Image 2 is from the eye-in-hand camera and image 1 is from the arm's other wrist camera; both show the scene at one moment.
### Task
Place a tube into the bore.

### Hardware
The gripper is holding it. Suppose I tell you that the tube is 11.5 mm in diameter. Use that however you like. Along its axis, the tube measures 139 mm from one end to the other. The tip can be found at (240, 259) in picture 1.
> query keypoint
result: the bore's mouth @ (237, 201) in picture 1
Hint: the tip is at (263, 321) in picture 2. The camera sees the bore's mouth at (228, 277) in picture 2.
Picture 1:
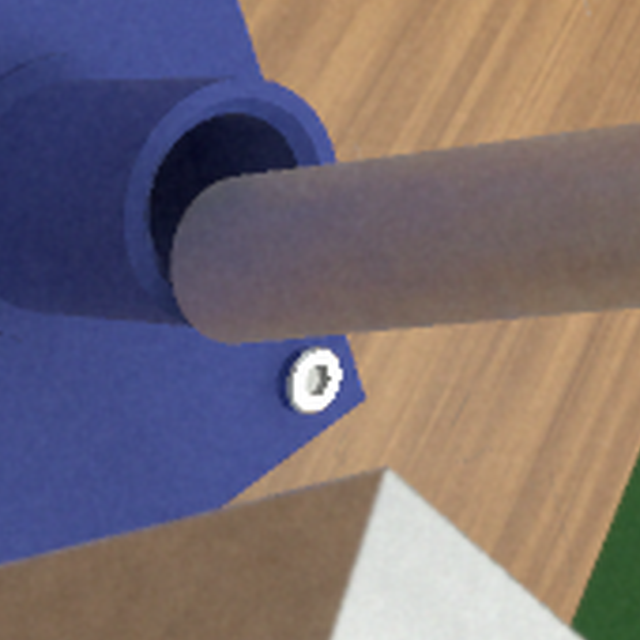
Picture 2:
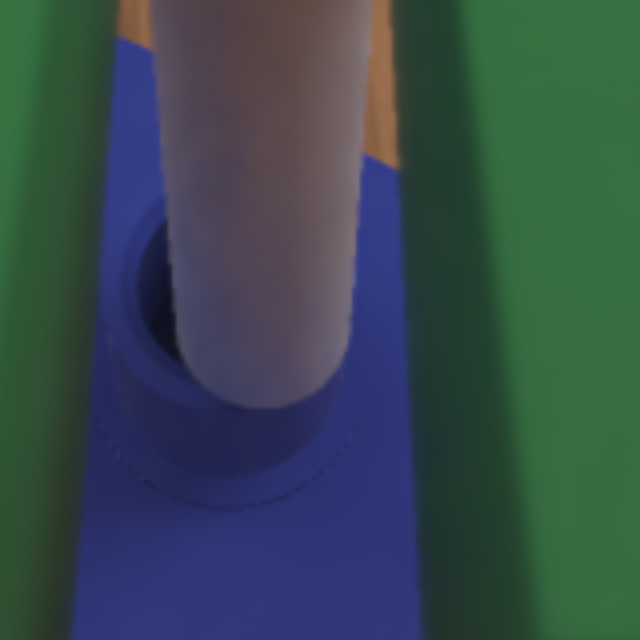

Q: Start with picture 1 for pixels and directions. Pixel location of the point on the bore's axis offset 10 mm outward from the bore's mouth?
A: (334, 205)
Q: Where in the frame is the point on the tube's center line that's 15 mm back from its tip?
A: (403, 240)
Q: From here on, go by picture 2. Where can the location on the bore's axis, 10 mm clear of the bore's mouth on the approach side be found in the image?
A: (227, 228)
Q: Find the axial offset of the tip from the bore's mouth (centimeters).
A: 0.09
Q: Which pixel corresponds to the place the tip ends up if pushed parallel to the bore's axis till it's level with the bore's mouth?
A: (263, 326)
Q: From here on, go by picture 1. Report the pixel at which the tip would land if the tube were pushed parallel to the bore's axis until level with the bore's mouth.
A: (231, 258)
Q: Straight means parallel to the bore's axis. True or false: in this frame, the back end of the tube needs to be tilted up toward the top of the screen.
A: False
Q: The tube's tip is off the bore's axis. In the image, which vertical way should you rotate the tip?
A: Up
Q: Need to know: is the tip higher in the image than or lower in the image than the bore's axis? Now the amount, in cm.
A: 0.39 cm lower
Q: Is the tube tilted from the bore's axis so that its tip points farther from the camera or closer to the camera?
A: Closer
